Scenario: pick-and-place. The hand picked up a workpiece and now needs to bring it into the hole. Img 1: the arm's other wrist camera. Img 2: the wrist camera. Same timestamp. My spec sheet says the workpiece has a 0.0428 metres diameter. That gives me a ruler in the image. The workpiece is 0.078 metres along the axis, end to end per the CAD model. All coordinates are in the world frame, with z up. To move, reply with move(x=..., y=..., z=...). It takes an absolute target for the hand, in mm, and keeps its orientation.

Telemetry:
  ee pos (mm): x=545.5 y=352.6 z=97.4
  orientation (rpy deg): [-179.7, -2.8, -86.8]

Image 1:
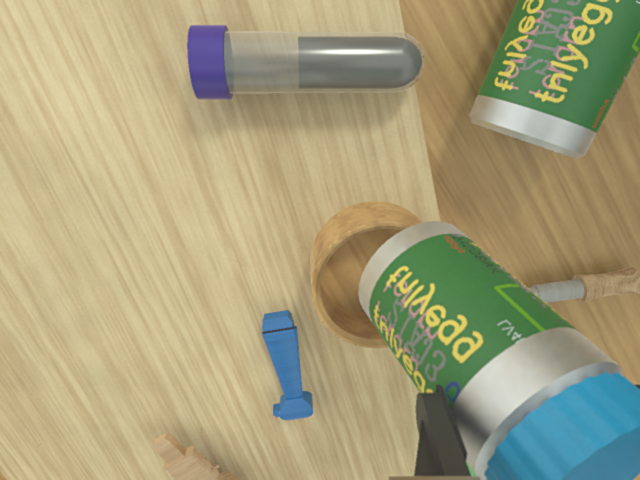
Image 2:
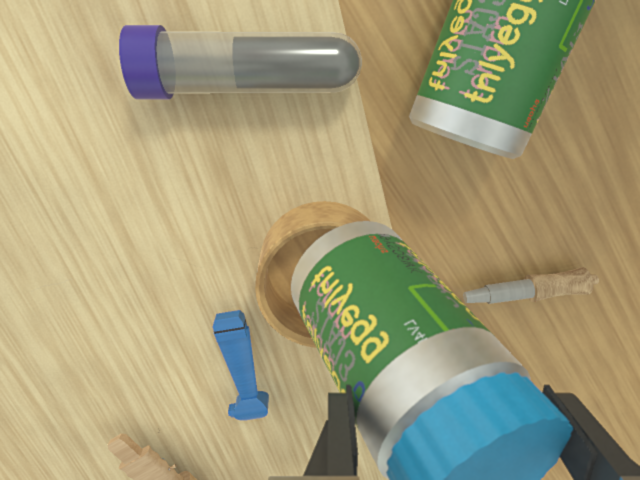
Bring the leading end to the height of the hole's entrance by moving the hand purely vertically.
move(x=545.5, y=352.6, z=79.3)
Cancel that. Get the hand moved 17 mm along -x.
move(x=528.5, y=352.6, z=97.4)
